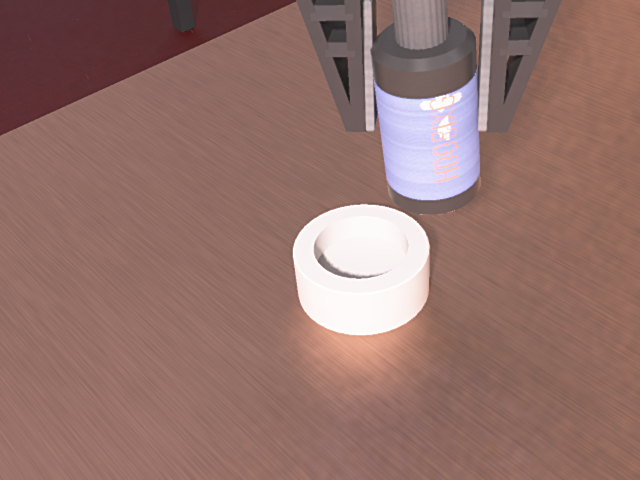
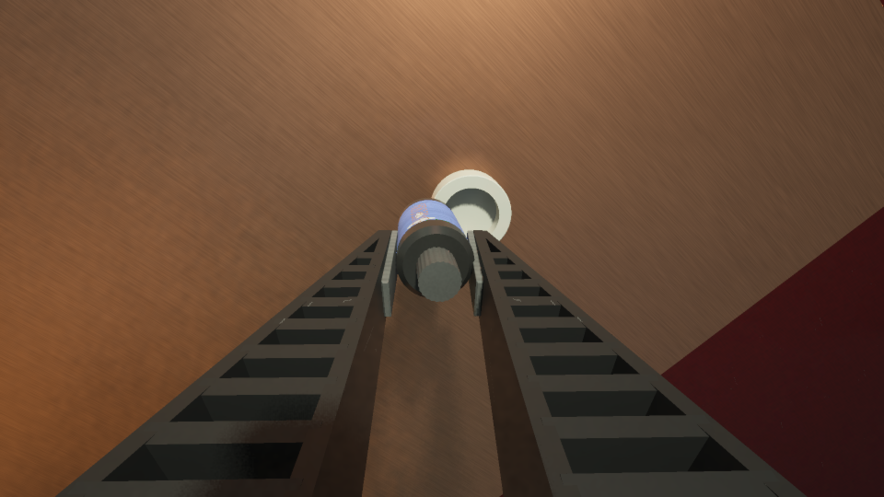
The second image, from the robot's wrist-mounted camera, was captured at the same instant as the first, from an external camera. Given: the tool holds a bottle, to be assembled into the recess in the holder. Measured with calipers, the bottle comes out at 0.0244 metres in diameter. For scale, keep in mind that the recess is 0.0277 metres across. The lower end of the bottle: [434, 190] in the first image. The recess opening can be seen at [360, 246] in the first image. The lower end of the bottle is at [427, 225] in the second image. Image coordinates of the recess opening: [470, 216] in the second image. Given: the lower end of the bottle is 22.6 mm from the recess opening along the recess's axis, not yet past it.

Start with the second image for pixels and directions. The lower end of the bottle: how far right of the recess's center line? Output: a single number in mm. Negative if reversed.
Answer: -20.2
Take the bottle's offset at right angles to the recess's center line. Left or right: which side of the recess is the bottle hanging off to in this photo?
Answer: left
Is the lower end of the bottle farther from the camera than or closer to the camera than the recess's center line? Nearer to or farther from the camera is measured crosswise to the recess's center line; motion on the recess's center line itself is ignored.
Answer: closer
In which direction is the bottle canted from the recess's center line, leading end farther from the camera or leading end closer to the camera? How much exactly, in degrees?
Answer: farther, 1°
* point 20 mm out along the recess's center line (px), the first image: [357, 191]
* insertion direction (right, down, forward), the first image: [0.08, 0.76, 0.65]
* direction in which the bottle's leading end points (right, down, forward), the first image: [0.16, 0.73, 0.66]
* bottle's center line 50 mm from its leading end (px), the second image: [437, 271]
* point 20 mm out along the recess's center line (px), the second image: [475, 229]
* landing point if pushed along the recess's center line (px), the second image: [427, 211]
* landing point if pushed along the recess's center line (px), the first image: [433, 253]
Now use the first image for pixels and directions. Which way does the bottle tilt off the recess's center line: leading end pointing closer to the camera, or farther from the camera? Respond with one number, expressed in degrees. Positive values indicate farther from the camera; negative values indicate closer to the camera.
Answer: 2
